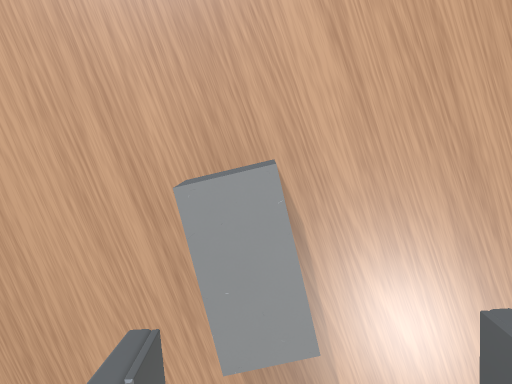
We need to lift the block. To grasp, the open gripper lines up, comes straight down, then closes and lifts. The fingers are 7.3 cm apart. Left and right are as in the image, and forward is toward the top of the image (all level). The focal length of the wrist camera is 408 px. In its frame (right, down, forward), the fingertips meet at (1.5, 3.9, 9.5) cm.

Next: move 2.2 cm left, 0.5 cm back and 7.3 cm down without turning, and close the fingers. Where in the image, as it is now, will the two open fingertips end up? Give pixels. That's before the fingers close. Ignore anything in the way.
(153, 279) and (330, 269)

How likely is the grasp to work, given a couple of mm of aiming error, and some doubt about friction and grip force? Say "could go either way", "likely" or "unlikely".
could go either way

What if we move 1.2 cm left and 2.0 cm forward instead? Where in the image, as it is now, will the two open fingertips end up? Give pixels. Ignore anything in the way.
(108, 287) and (431, 267)

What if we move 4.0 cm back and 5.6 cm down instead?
(202, 382) and (393, 371)

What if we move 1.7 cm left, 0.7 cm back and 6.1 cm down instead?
(158, 295) and (349, 284)

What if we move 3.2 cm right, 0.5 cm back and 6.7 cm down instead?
(283, 285) and (469, 274)

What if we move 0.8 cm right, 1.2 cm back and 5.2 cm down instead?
(221, 317) and (423, 306)
